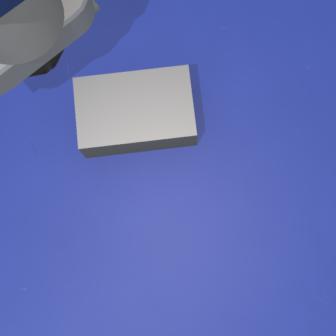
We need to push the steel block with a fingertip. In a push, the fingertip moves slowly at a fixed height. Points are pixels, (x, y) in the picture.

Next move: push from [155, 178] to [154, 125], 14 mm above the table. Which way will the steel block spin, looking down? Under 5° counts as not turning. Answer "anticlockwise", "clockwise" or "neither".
anticlockwise
